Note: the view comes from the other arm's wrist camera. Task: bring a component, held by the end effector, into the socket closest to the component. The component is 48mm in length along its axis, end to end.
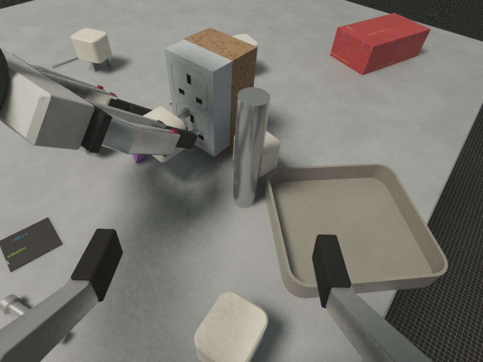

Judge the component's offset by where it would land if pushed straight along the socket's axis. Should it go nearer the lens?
No
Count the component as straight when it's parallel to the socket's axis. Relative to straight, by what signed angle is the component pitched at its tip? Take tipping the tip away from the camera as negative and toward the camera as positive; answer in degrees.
+3.7°
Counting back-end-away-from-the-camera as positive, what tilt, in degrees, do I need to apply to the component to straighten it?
-3.7 degrees
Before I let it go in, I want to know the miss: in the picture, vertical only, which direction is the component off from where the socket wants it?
Up
